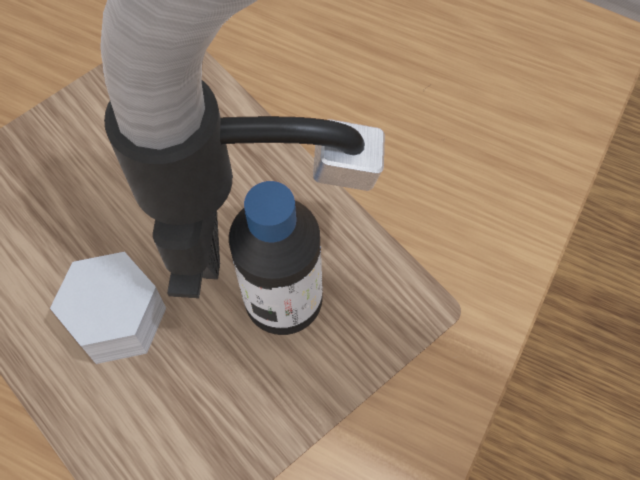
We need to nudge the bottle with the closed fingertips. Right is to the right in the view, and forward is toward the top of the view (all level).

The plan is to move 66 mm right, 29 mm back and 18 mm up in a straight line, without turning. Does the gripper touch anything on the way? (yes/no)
yes
